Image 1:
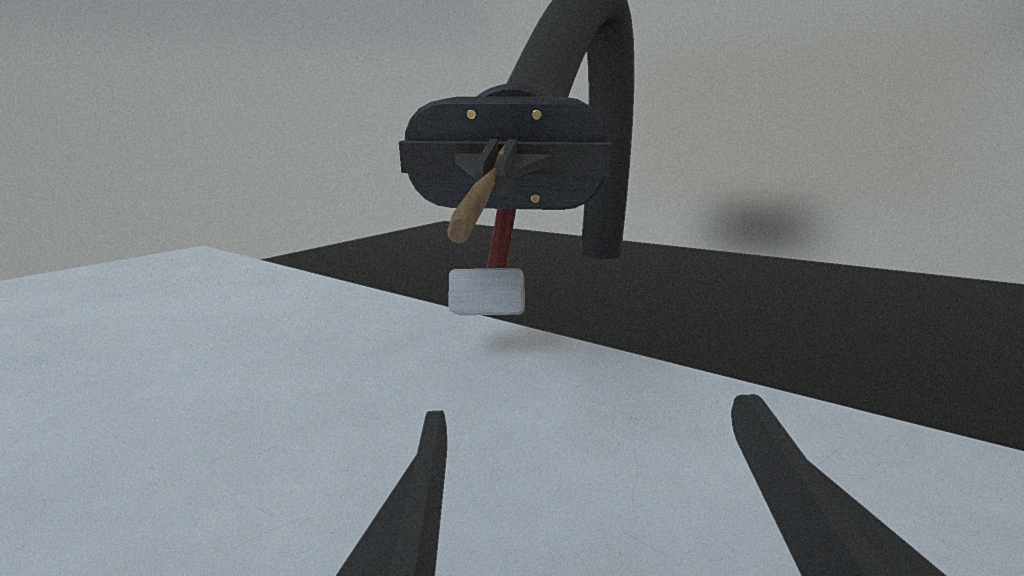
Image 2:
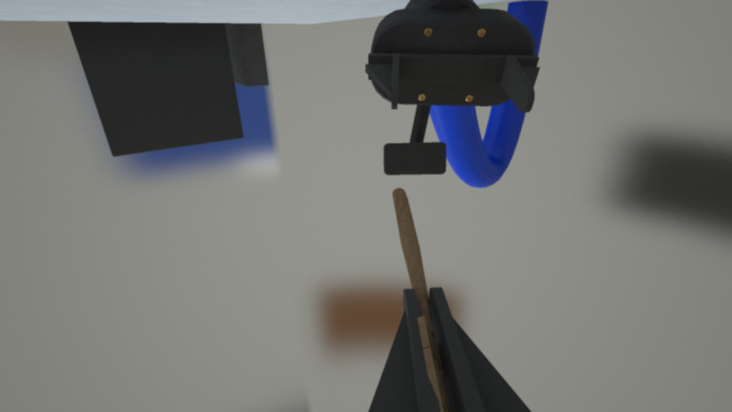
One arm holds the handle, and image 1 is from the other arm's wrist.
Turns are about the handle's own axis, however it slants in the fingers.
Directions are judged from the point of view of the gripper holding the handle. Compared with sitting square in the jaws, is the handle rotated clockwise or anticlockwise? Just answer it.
anticlockwise
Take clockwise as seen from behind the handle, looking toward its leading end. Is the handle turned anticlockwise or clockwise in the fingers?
anticlockwise
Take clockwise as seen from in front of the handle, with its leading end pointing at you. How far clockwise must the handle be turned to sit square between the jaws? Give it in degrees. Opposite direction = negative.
-19
